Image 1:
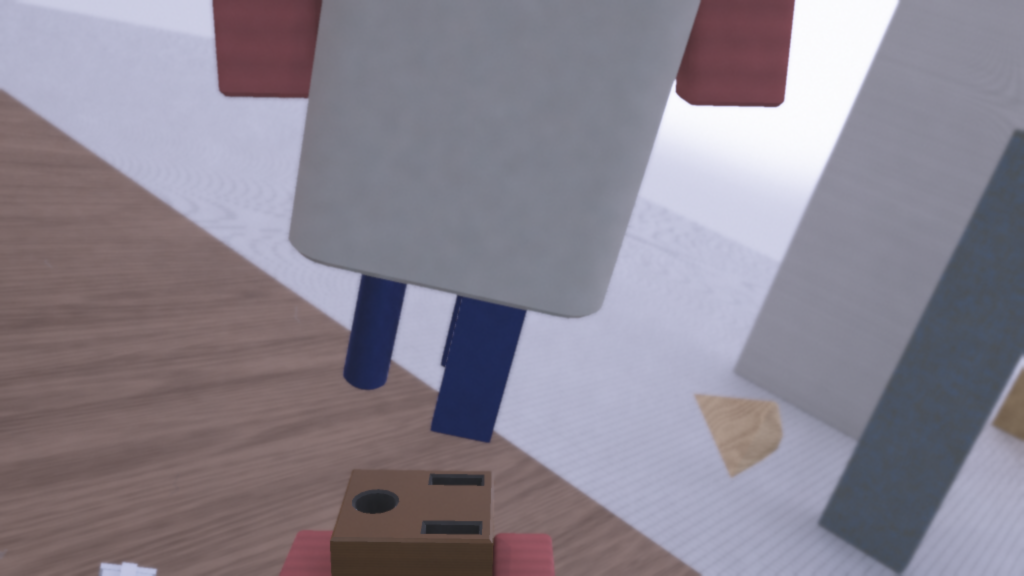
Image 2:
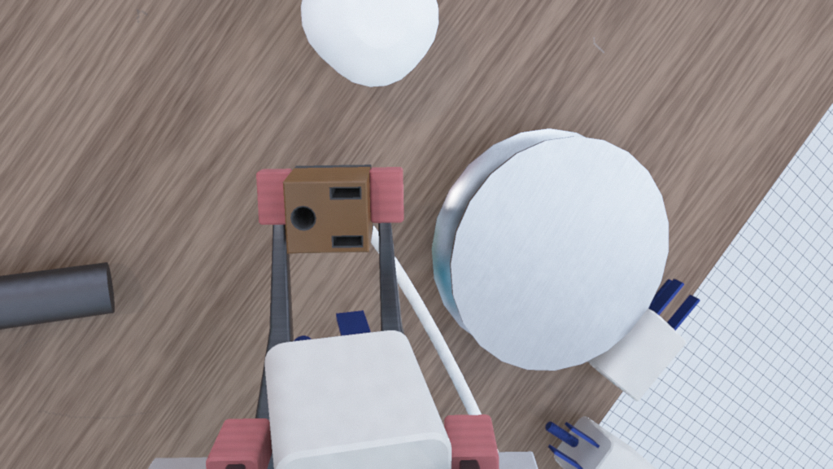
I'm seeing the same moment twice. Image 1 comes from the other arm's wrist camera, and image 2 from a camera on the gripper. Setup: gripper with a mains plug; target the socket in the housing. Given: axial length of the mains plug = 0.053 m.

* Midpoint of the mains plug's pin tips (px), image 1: x=417, y=391
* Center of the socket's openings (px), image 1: x=417, y=501
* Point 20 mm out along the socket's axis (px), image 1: x=416, y=369
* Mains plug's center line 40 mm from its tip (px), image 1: x=501, y=28
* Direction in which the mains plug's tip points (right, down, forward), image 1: [-0.23, 0.87, 0.44]
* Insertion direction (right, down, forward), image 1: [-0.02, 0.95, 0.31]
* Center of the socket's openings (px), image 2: x=326, y=217
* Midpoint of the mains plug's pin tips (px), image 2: x=328, y=340
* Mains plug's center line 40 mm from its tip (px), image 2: x=355, y=454
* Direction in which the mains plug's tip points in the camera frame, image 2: [-0.22, -0.40, 0.89]
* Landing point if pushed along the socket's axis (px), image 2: x=338, y=299
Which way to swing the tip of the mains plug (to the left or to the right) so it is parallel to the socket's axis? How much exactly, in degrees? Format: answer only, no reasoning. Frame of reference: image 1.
Right, 11°
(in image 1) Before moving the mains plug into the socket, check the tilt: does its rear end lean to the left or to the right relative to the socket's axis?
Right
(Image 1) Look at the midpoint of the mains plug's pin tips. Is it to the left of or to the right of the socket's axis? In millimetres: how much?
Right, 0.1 mm
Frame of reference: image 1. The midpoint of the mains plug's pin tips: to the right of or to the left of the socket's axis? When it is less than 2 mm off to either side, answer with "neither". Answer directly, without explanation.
neither
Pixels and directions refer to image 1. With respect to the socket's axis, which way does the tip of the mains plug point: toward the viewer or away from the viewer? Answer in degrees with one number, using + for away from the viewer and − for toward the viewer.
10
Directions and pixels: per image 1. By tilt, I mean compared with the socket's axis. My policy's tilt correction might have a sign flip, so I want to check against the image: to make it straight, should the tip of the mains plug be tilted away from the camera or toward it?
The tip should be tilted toward the camera.
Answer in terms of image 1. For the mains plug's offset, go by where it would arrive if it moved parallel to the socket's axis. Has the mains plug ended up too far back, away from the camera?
No
